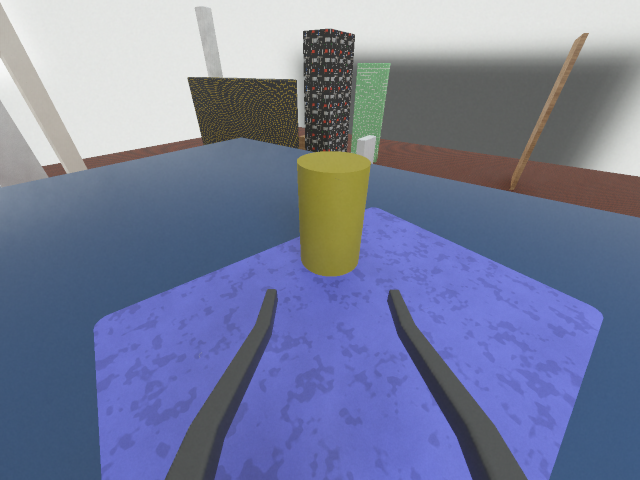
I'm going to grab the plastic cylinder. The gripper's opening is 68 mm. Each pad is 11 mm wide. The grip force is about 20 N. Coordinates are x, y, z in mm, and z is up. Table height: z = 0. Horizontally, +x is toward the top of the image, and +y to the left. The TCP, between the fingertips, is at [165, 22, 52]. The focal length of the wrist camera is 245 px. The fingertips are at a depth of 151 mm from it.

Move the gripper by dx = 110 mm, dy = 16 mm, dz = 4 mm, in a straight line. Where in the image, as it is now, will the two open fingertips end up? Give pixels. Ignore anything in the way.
[277, 207] and [346, 208]

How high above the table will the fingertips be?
56 mm

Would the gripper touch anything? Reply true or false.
true

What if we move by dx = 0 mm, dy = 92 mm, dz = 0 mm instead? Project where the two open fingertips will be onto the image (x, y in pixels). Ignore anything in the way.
[126, 294] and [239, 294]

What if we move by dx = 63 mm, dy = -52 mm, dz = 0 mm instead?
[351, 239] and [432, 239]

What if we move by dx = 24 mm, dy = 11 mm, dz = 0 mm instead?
[265, 269] and [363, 269]

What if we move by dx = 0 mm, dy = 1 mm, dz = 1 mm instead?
[274, 294] and [386, 294]

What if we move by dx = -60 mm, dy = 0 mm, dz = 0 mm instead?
[256, 405] and [421, 405]

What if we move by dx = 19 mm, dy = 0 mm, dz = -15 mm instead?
[282, 290] and [378, 290]

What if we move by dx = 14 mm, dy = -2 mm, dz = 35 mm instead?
[278, 235] and [395, 236]

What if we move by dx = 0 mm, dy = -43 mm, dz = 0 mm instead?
[346, 296] and [456, 296]
